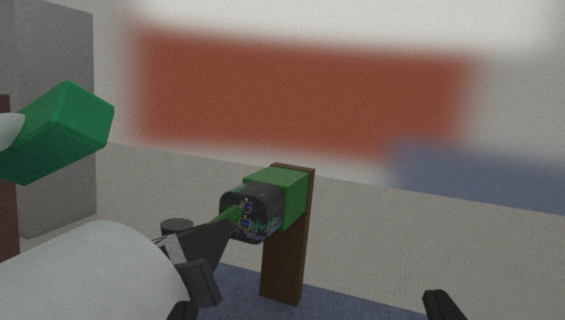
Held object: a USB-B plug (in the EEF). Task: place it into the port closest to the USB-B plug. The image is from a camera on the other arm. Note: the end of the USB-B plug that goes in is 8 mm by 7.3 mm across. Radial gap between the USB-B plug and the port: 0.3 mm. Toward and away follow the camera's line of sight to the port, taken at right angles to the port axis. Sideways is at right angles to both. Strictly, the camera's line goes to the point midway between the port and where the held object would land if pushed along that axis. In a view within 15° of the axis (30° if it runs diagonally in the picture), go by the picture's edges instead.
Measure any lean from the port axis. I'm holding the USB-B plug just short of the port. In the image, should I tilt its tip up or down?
Down
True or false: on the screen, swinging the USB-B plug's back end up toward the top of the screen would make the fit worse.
False
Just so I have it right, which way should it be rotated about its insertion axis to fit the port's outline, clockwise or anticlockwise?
Clockwise
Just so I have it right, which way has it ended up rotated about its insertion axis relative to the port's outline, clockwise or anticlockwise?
Anticlockwise
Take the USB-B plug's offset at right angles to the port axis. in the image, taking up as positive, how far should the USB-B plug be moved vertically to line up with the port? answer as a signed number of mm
-1.8 mm
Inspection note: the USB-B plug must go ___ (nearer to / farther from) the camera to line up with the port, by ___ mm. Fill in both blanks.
Farther from, 3.1 mm
